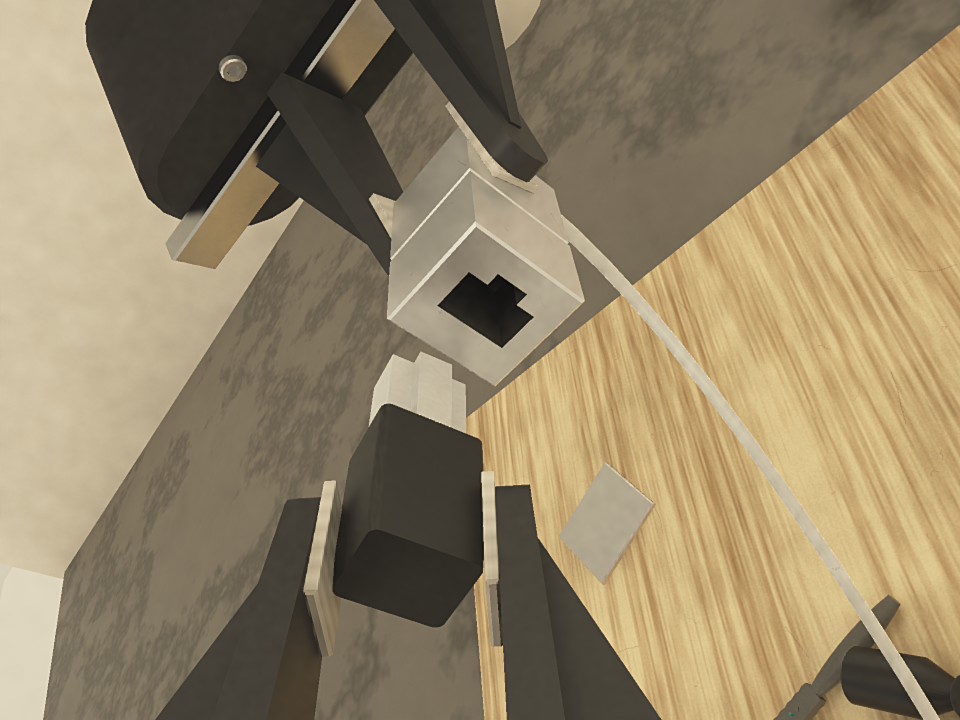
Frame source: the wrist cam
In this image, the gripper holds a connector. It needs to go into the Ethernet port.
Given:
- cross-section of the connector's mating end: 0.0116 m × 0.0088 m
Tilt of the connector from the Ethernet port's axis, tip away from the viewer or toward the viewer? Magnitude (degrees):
away, 3.5°
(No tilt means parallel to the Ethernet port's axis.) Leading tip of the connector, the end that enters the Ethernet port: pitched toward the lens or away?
Away
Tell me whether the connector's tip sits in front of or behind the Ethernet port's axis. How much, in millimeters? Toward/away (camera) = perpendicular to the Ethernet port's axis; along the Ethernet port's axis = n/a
behind, 11.3 mm
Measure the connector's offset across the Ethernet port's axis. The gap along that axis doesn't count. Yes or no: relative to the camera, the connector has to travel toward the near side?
Yes
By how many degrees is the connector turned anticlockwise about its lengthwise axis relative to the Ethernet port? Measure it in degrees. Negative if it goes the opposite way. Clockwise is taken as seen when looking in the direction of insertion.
12.1
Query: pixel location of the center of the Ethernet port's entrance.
(486, 311)
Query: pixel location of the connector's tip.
(419, 385)
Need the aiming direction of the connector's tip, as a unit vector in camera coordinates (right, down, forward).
[-0.02, -0.55, 0.83]
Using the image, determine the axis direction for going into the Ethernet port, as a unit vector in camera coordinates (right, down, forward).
[-0.05, -0.60, 0.80]
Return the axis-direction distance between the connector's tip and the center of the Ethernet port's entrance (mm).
1.7 mm
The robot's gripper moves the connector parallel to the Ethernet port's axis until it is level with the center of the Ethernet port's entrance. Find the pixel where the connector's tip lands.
(419, 378)
